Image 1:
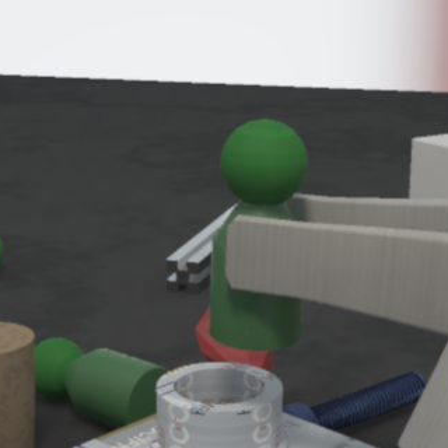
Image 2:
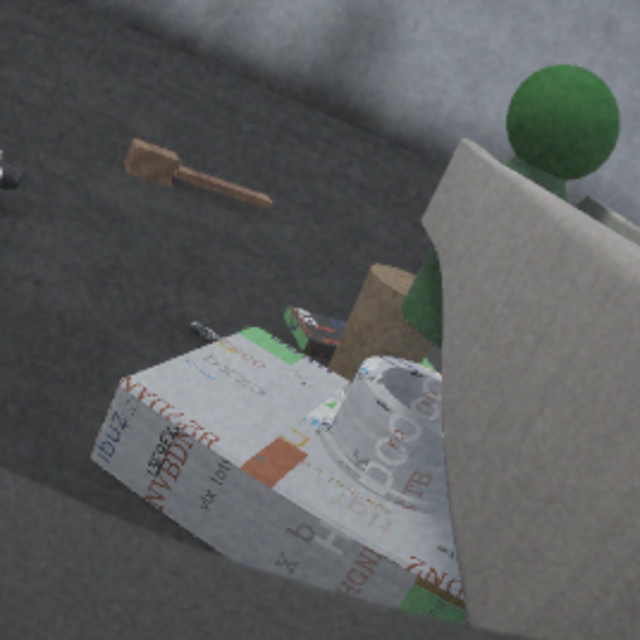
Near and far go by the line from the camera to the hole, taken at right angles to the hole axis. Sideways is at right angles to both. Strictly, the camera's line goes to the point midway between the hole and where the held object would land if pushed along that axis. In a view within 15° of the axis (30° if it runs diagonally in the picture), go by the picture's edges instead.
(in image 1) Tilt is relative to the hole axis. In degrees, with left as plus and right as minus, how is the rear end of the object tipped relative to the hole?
-2°

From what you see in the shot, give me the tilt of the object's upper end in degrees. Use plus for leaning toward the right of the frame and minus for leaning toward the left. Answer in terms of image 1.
2°

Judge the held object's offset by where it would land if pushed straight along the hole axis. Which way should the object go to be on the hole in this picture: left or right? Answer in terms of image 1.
left

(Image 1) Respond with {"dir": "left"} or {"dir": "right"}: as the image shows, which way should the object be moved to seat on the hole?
{"dir": "left"}

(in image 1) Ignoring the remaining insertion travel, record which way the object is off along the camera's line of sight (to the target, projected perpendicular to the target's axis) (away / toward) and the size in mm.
Toward, 10 mm
